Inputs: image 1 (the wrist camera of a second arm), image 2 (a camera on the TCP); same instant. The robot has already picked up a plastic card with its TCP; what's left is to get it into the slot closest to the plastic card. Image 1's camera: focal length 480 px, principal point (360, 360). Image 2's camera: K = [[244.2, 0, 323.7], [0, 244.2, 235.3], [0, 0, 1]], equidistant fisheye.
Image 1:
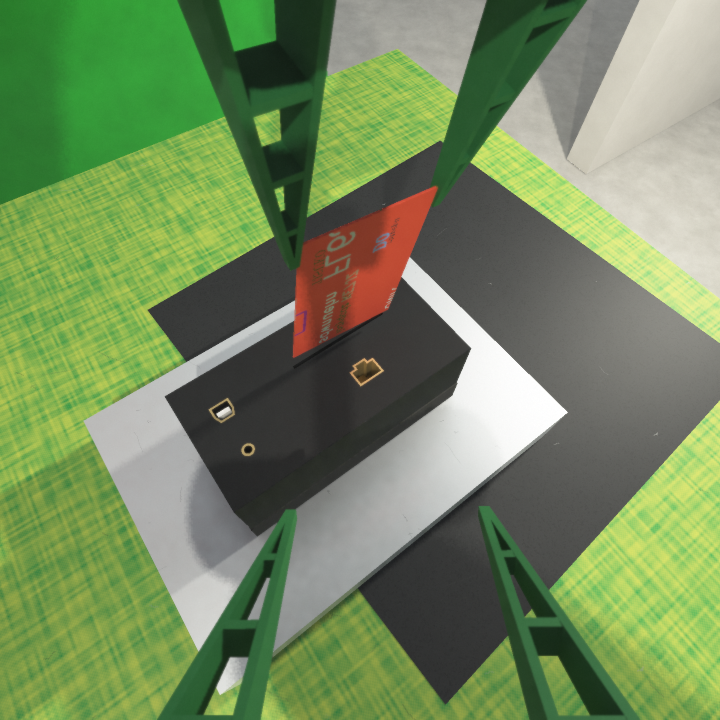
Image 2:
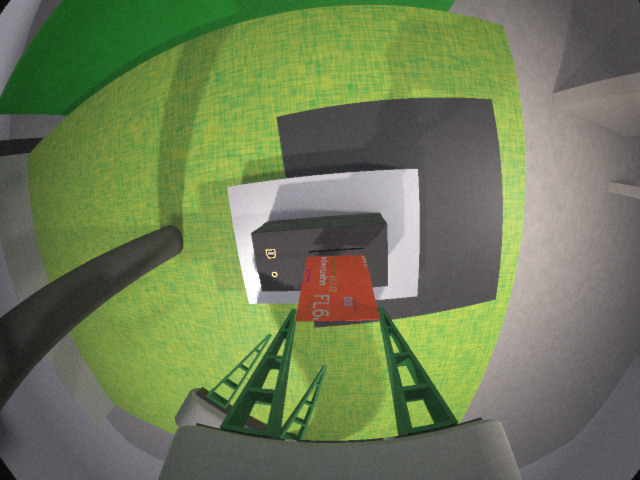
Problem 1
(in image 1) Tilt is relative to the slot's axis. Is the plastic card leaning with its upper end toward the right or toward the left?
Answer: Its upper end is leaning toward the right.
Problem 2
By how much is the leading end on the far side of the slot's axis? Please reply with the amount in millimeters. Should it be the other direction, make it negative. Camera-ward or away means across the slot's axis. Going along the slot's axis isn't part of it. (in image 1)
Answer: -2
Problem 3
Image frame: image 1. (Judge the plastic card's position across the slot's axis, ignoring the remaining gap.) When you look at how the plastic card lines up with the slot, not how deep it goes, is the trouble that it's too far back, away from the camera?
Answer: No
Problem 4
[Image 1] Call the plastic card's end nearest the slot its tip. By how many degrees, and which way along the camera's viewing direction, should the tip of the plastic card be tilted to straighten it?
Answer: 6° toward the camera
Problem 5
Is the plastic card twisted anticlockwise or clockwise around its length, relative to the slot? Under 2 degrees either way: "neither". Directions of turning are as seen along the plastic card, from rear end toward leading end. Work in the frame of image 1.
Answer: clockwise
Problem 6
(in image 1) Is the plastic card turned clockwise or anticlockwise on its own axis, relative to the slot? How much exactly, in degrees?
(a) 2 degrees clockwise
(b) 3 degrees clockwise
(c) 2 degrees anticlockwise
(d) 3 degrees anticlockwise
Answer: b
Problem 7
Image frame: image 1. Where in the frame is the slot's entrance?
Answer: (339, 339)
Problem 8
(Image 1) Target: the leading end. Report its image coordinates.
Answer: (342, 332)
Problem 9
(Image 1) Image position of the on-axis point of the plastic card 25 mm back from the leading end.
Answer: (348, 306)
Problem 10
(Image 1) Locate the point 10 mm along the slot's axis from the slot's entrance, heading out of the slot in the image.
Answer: (338, 328)
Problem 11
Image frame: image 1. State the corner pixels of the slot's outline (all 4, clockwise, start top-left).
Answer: (293, 365), (380, 312), (382, 314), (295, 368)
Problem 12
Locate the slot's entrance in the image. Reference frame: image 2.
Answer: (336, 250)
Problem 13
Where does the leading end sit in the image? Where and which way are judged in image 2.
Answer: (335, 256)
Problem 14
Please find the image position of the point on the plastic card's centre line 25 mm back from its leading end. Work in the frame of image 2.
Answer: (336, 270)
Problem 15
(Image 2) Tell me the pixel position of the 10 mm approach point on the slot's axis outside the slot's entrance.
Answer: (335, 253)
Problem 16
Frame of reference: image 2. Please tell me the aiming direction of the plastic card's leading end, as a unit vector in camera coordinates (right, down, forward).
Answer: [0.03, -0.41, 0.91]
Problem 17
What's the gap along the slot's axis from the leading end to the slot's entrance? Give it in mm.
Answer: 10 mm
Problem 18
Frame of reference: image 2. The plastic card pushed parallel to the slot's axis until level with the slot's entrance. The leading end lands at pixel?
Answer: (336, 252)
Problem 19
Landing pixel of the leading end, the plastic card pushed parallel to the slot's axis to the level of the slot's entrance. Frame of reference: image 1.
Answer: (342, 343)
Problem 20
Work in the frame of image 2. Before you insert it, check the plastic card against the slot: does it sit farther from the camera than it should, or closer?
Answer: Farther
